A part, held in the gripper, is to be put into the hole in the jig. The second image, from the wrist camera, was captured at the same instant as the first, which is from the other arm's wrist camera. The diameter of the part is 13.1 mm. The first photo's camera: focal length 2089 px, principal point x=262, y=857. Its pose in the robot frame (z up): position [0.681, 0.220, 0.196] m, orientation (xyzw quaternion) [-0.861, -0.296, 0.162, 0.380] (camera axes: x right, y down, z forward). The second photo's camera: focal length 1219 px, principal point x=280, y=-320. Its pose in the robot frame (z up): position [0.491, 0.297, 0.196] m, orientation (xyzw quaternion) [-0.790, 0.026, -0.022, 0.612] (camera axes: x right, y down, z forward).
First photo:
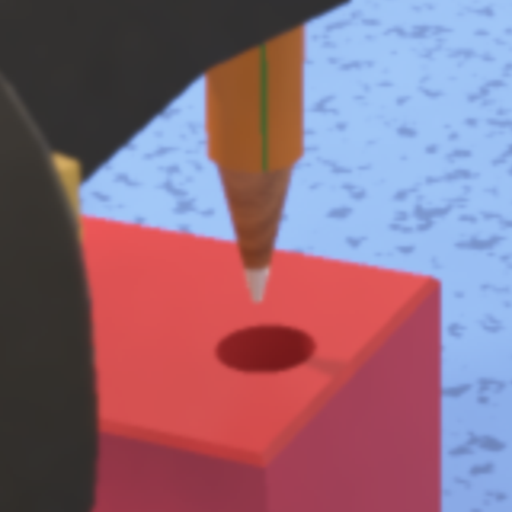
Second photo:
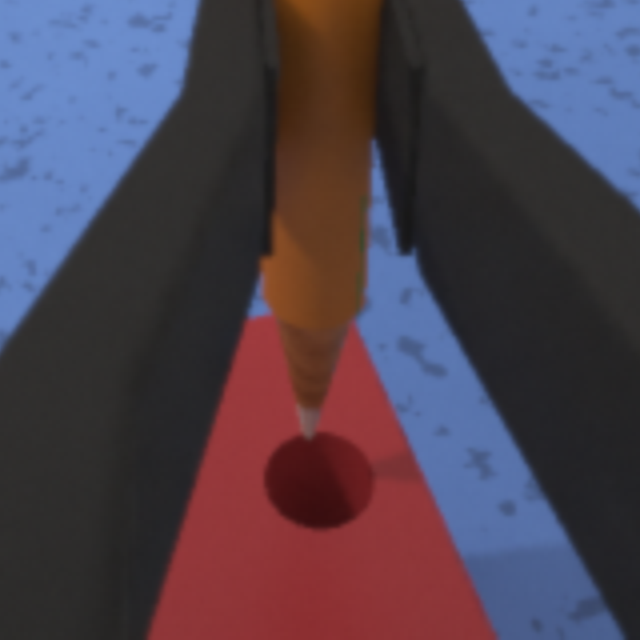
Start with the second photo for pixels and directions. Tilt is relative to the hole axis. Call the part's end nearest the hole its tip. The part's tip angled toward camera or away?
toward
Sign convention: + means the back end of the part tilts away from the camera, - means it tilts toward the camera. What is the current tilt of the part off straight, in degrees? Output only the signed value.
+2
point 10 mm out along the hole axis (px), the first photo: x=261, y=282
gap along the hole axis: 6.9 mm
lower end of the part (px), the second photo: x=308, y=433
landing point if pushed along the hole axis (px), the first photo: x=259, y=345
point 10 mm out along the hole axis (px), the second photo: x=319, y=415
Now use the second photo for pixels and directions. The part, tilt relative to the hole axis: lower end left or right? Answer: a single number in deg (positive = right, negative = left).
-1
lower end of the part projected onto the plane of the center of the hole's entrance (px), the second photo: x=308, y=476
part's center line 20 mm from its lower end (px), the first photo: x=255, y=159
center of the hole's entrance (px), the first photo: x=265, y=348
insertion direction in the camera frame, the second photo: [0.00, 0.97, 0.25]
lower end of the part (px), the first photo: x=256, y=299
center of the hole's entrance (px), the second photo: x=319, y=478
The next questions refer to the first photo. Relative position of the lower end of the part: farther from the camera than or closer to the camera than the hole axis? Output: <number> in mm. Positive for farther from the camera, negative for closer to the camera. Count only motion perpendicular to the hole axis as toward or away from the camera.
1.2
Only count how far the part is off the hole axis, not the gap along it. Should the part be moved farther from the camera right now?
No
